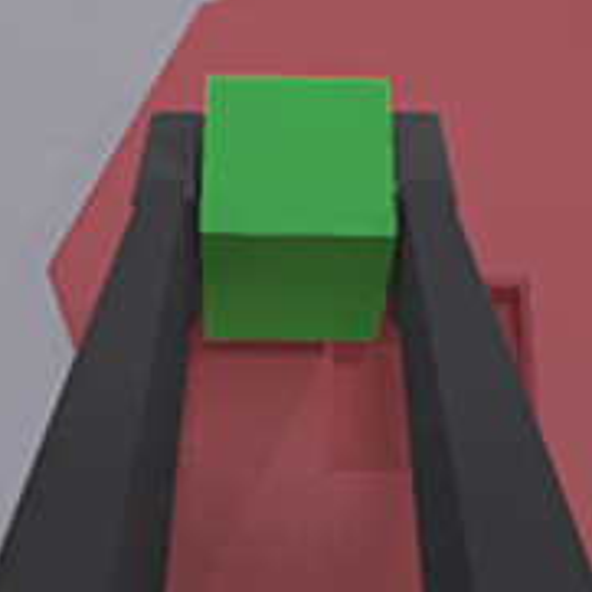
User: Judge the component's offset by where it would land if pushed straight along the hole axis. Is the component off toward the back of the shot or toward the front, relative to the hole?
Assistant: Toward the back
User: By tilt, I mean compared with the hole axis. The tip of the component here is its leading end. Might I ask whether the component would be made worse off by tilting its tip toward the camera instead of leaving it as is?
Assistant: Yes
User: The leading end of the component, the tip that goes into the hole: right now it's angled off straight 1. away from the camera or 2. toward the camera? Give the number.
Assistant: 2
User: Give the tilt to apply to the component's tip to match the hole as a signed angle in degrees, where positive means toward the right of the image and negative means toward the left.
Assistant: +2°
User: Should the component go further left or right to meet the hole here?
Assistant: right
